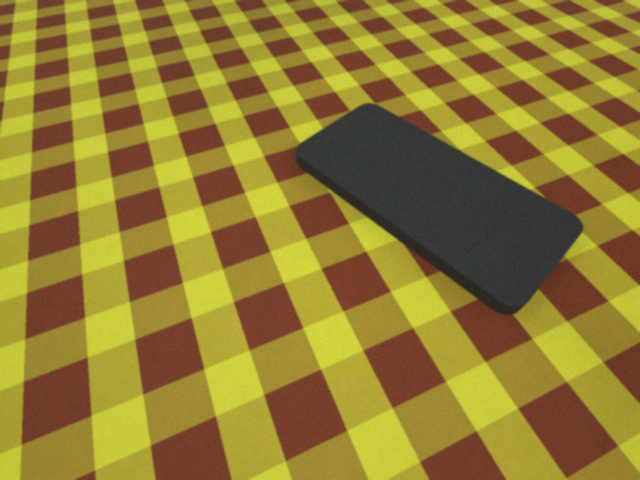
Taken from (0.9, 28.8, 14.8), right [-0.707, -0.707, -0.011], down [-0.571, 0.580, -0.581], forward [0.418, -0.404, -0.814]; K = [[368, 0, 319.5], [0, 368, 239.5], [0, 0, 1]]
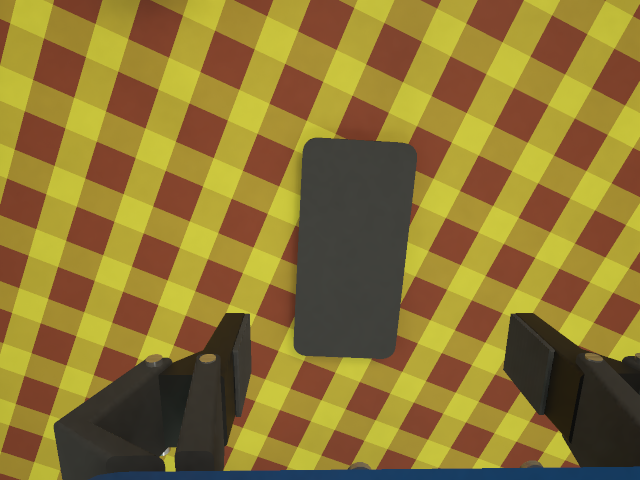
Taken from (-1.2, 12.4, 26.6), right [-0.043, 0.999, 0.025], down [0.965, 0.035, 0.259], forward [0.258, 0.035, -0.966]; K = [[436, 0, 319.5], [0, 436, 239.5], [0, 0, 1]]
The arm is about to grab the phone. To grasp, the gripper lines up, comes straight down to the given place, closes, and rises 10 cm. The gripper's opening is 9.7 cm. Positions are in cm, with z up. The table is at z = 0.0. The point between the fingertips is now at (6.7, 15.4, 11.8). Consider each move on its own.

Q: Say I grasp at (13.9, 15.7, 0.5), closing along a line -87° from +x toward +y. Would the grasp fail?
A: No

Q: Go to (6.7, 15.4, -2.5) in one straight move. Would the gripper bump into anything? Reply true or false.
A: true

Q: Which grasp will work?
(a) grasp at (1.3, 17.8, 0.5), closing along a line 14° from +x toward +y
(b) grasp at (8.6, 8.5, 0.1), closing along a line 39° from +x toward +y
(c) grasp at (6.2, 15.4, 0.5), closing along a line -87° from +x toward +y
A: (c)

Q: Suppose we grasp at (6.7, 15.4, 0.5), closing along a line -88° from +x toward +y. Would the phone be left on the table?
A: No

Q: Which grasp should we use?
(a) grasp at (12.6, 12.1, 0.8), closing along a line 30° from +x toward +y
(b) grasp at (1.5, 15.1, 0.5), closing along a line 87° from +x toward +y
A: (b)

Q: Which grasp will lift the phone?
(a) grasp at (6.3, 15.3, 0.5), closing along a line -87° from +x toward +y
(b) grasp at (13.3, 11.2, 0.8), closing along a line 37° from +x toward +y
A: (a)

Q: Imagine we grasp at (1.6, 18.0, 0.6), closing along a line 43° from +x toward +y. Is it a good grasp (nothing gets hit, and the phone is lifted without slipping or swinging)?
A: No.

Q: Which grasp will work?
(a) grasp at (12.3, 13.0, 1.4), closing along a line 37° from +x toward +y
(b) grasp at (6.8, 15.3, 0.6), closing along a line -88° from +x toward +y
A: (b)
